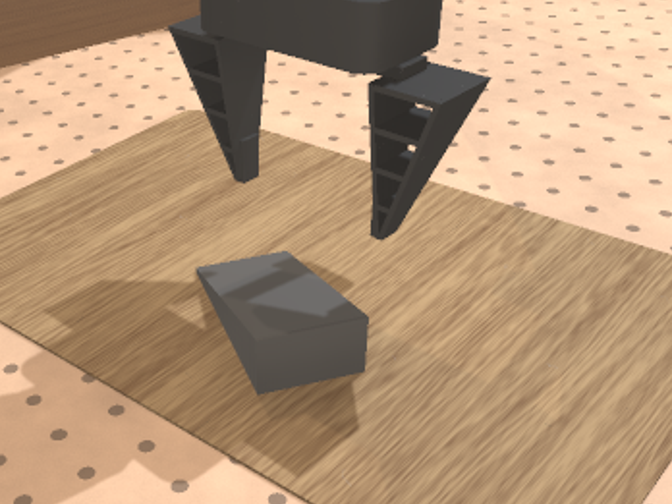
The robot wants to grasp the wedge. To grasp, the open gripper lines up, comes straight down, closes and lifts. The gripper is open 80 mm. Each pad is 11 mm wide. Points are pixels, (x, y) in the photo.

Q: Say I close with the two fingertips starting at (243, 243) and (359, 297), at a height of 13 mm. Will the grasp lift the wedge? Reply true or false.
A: false
